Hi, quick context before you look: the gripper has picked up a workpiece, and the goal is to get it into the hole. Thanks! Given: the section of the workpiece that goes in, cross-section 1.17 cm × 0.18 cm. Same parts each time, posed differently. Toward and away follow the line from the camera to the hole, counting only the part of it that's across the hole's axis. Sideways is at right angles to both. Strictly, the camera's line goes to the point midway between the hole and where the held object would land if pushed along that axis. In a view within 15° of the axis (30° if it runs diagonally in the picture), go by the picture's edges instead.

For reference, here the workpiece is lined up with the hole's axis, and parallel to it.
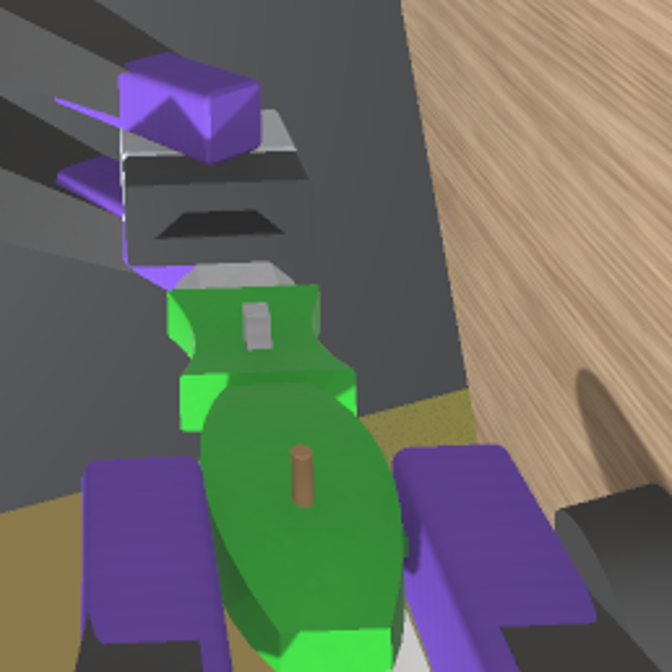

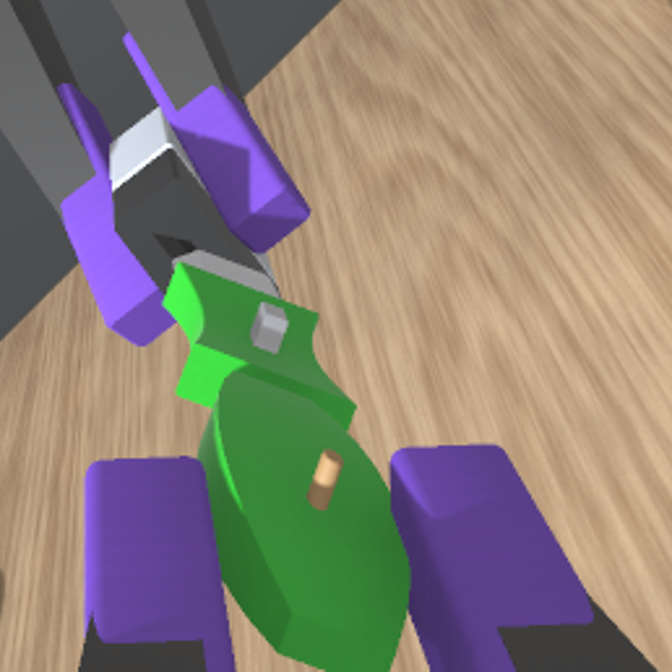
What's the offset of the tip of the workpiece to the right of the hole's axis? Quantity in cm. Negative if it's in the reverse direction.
0.28
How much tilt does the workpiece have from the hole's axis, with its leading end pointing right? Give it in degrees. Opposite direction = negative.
0

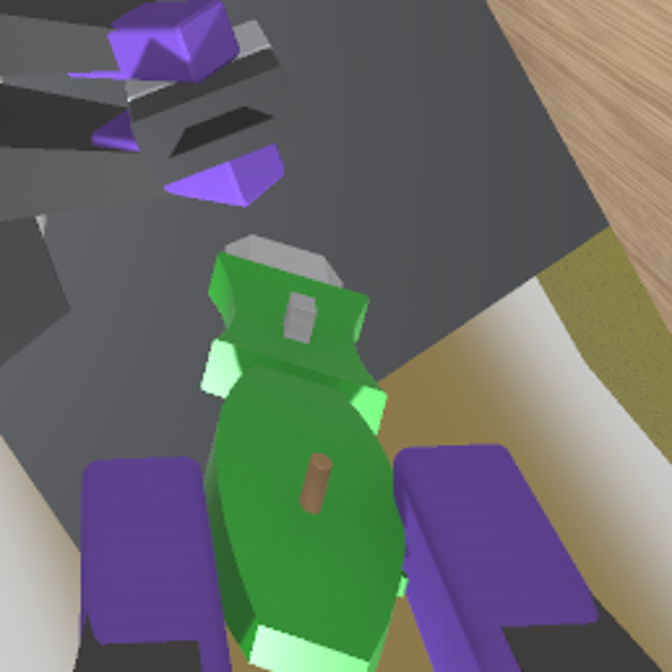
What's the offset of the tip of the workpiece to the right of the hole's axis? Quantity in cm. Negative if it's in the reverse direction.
0.23
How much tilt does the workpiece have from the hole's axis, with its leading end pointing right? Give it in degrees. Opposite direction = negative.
9

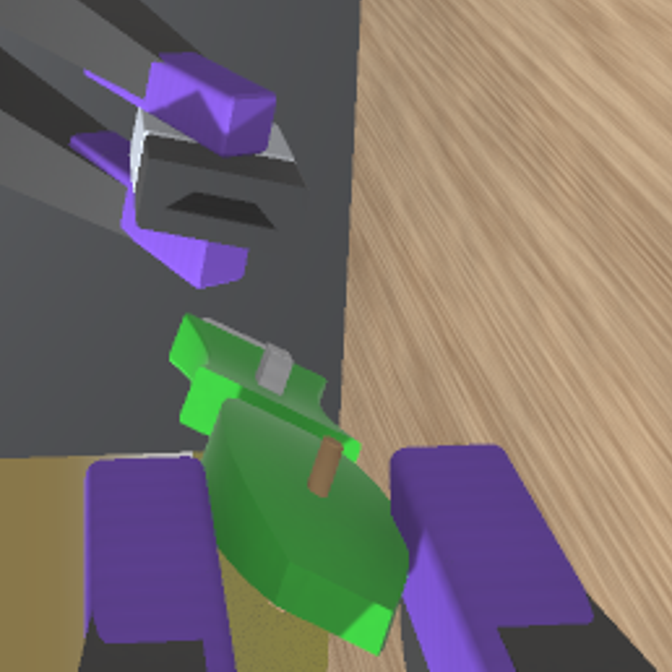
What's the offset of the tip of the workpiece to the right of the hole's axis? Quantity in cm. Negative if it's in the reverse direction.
-0.22

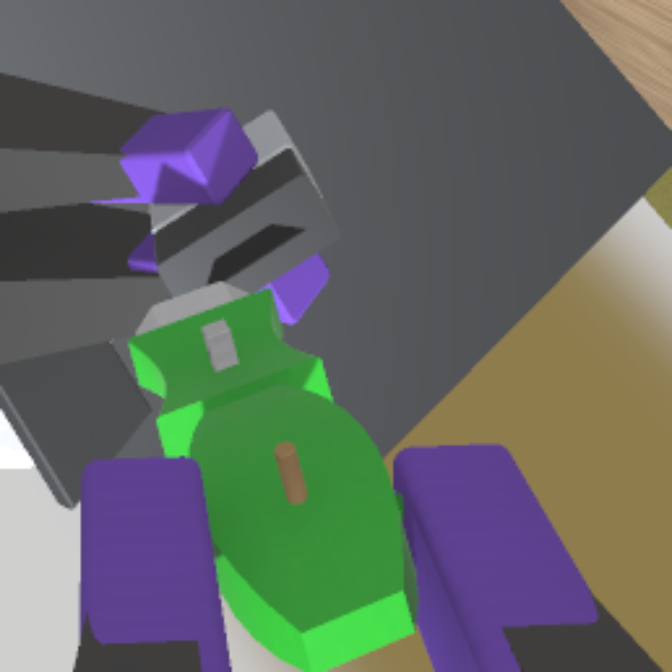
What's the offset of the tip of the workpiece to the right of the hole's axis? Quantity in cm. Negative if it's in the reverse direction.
-0.75
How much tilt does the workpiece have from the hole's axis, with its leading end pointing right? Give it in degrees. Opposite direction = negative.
-8

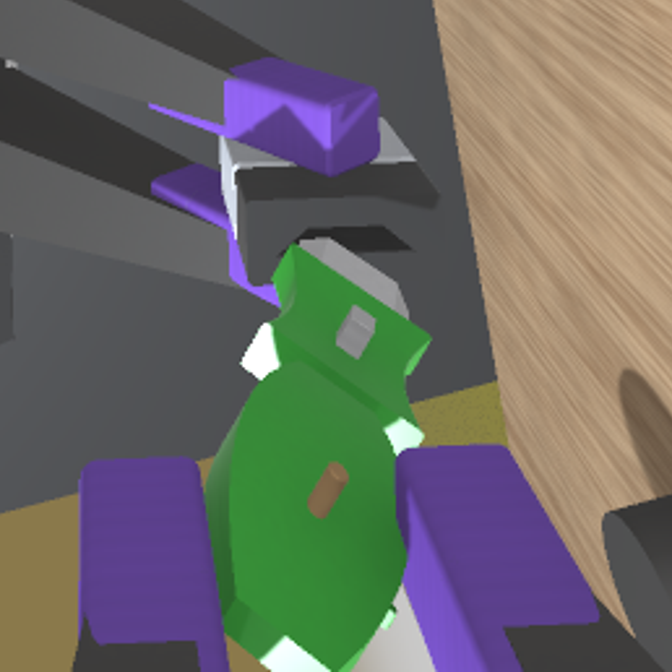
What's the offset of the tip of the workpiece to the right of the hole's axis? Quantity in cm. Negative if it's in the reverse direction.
-0.01
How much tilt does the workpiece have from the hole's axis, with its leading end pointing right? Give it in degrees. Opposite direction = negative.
18

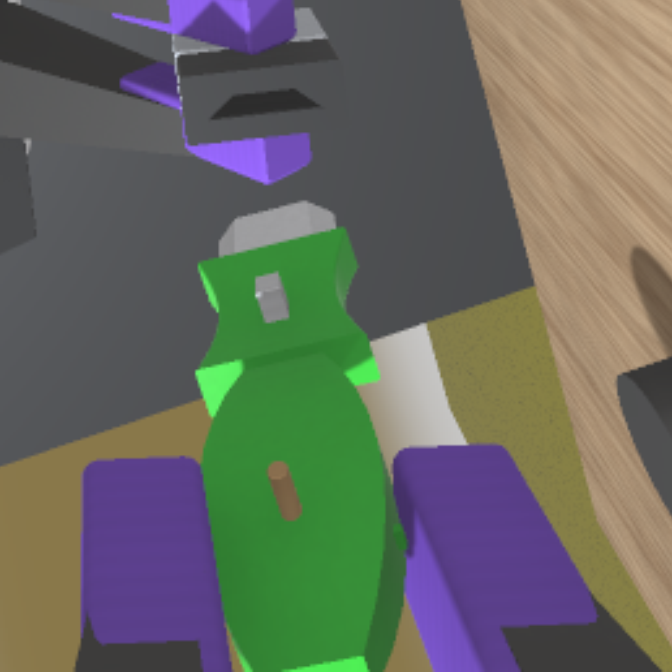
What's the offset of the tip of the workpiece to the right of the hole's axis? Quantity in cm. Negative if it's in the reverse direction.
-0.30
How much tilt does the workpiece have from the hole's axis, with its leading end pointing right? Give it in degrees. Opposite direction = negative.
7

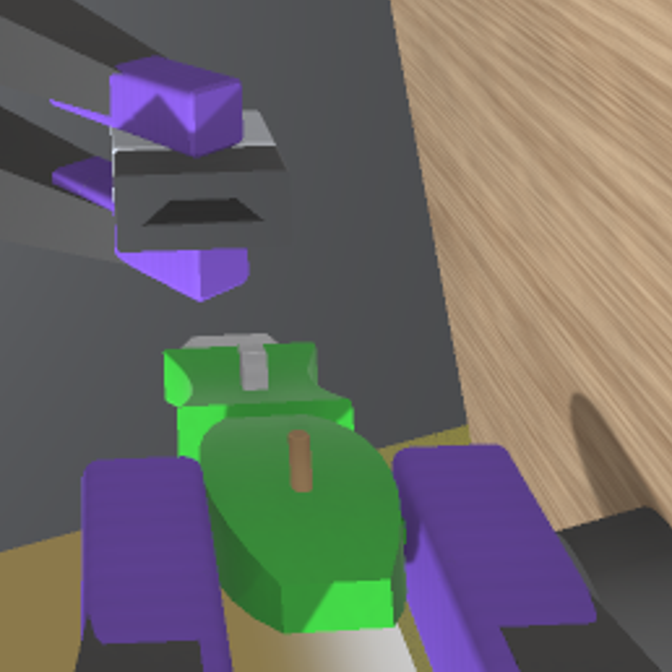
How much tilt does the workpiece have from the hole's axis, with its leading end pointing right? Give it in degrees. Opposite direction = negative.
-3
